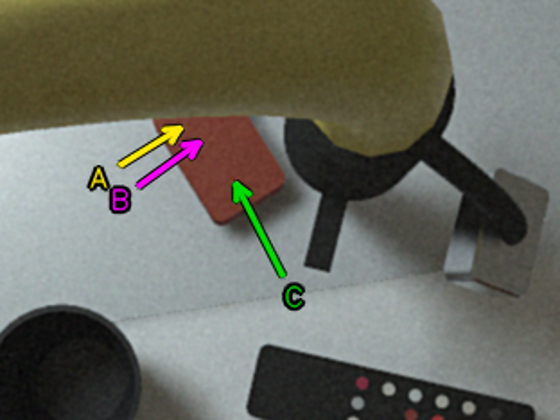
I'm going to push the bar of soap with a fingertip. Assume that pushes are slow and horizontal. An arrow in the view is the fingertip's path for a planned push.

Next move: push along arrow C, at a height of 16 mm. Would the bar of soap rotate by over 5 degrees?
No

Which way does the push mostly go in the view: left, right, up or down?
up
